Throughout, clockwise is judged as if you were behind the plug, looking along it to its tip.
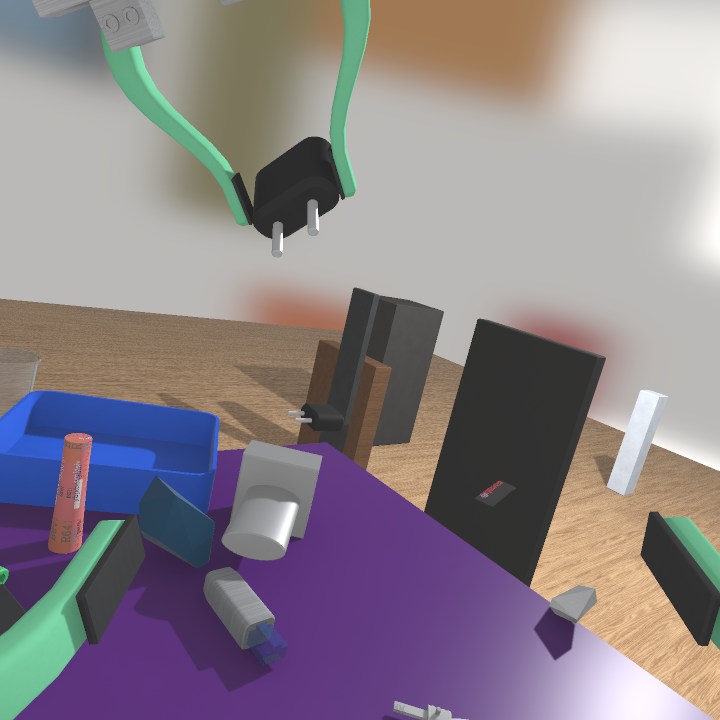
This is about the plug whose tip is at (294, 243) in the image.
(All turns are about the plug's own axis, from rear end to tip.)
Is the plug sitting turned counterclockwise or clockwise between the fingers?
Clockwise
